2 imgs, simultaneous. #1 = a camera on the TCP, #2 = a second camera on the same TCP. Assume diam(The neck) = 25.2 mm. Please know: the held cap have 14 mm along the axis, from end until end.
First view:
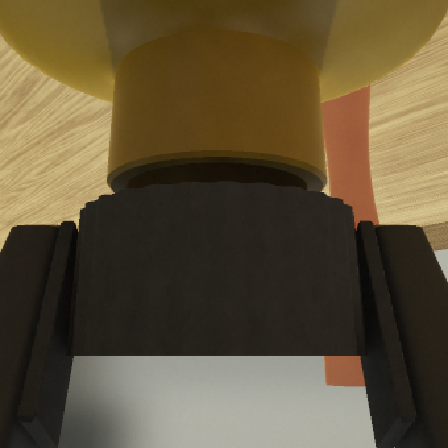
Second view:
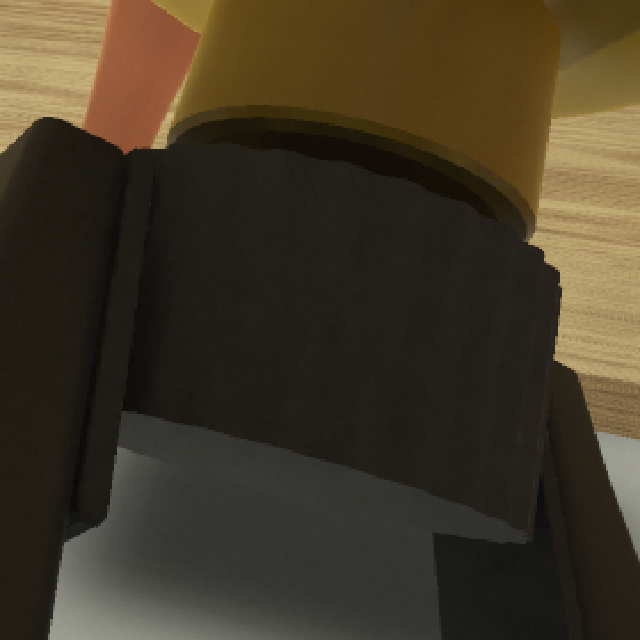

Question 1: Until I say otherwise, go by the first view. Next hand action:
Move the held cap 0.8 mm towards the camera. Then slide it straight on.
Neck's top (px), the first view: (216, 190)
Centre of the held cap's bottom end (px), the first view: (216, 218)
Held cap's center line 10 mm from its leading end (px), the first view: (216, 311)
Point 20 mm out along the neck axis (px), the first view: (216, 383)
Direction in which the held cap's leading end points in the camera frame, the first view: [0.00, -0.92, 0.40]
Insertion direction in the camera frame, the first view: [0.00, -0.92, 0.40]
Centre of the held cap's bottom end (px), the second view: (326, 245)
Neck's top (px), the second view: (344, 201)
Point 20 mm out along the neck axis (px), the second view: (267, 522)
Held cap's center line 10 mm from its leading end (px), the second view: (289, 399)
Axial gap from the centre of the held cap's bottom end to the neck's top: 3.1 mm
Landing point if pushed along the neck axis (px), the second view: (336, 202)
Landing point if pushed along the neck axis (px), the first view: (216, 192)
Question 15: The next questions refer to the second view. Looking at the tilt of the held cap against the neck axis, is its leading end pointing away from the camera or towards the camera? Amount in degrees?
0°
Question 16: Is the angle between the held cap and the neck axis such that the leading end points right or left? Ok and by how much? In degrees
0°
